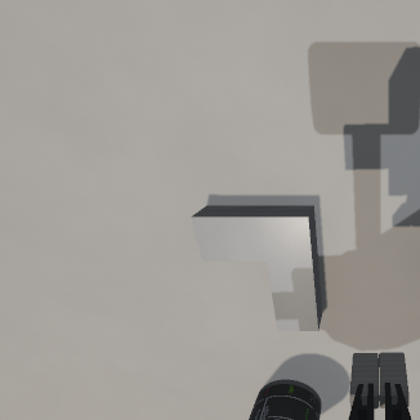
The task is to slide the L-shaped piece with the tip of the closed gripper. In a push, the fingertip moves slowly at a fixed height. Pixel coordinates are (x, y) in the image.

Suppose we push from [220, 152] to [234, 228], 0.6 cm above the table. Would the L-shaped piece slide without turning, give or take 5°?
No.
